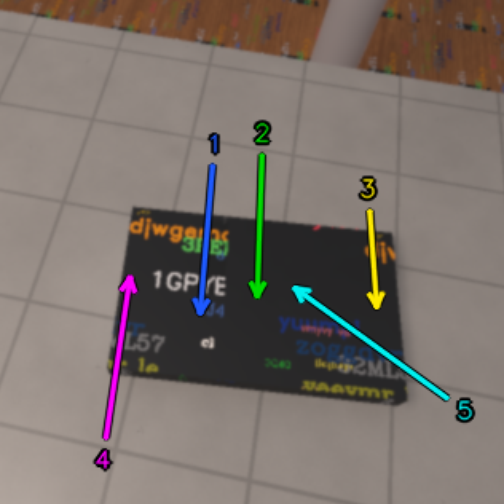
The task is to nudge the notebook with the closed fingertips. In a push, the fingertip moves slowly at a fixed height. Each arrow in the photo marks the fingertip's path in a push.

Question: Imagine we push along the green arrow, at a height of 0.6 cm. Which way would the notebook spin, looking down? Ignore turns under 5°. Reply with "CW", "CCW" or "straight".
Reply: straight
